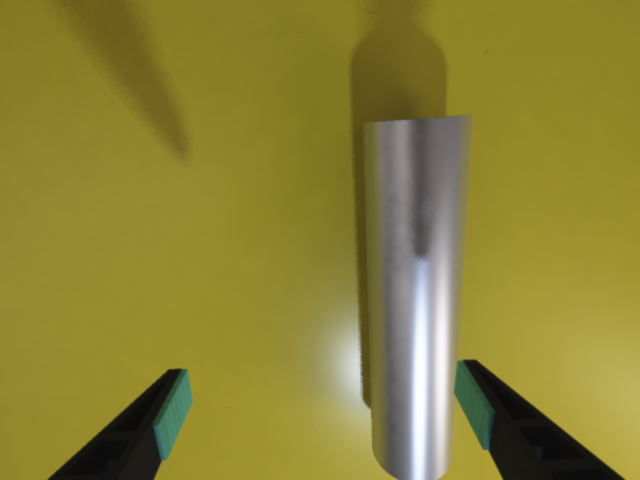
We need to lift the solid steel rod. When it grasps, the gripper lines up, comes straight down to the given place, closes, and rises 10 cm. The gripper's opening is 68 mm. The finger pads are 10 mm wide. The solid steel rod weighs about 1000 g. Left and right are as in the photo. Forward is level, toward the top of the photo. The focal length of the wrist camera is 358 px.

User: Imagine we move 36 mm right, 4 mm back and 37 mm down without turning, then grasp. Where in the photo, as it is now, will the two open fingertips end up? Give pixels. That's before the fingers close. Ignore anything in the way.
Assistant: (326, 322) and (516, 316)

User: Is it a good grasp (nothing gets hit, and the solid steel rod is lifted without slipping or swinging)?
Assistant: No

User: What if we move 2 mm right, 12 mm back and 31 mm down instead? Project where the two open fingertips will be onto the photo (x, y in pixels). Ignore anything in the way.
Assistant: (228, 351) and (423, 345)

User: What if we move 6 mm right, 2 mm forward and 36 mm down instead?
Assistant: (241, 308) and (434, 302)

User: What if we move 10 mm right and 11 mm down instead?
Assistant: (237, 356) and (473, 349)

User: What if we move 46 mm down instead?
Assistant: (230, 300) and (410, 294)

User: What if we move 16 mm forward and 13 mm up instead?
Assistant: (162, 364) and (485, 354)
